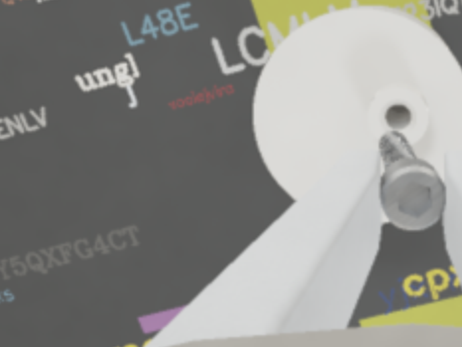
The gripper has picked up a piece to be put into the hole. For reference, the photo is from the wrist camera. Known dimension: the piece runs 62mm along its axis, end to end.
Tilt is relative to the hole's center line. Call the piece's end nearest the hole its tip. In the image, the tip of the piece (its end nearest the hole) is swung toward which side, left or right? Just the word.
left
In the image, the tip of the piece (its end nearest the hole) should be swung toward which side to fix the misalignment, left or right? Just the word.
right
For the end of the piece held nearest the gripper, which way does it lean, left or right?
right
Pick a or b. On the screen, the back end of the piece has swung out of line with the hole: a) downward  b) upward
b
